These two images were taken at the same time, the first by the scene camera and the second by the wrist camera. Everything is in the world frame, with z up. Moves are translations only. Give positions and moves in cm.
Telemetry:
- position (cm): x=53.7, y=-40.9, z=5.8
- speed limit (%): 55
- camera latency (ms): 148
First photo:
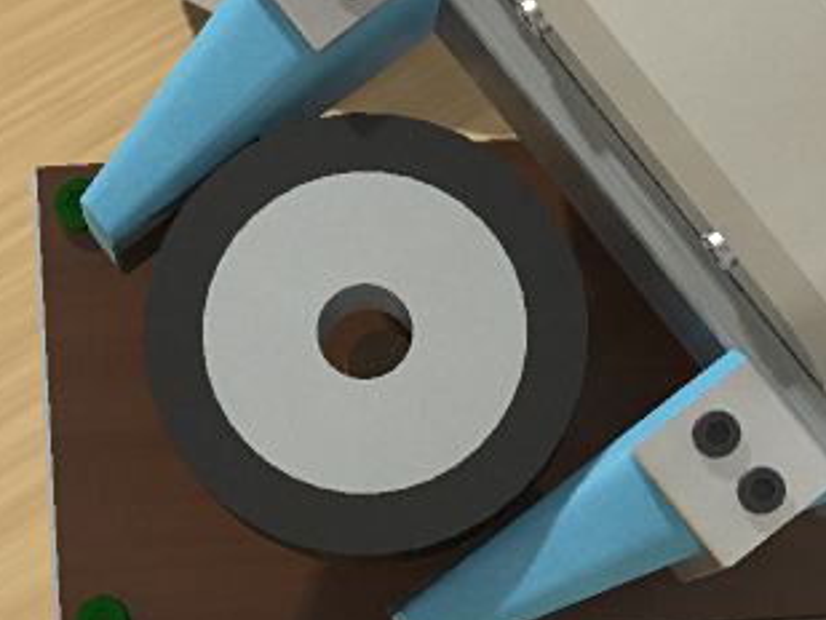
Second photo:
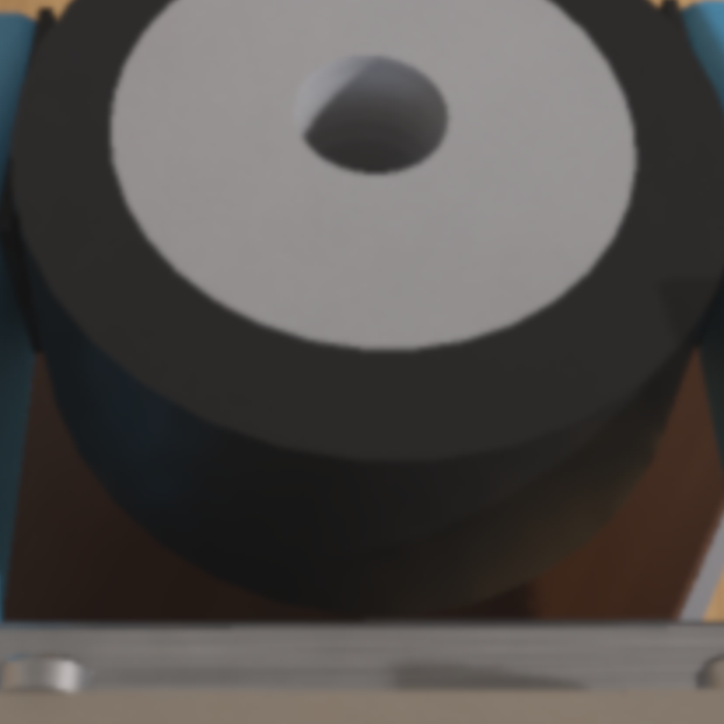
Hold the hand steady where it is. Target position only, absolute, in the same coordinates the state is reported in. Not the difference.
x=53.7, y=-40.9, z=5.8
